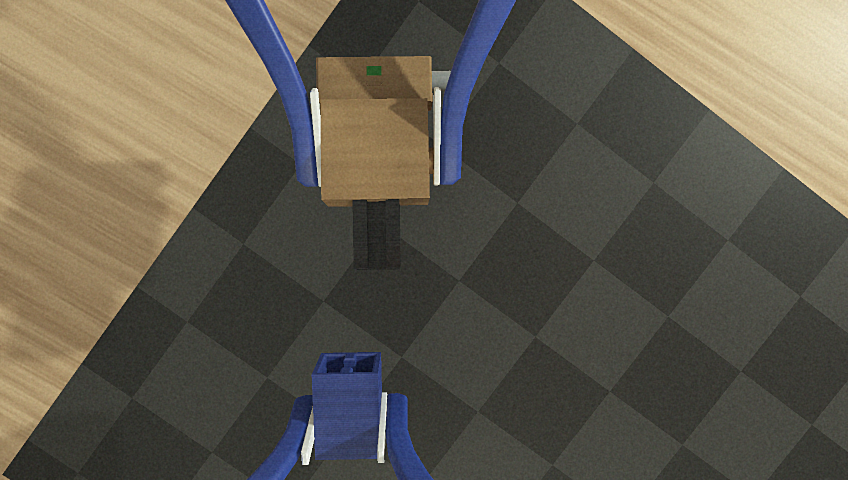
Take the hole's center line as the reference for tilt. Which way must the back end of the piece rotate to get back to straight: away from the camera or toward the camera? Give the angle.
Toward the camera, 12.1°

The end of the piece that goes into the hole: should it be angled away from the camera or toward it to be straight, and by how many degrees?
Away from the camera, 12.1°

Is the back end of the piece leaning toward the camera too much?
No

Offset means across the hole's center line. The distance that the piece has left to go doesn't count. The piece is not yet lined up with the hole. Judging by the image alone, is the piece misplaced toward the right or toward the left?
Toward the right

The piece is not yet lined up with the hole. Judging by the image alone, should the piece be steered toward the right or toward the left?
Toward the left
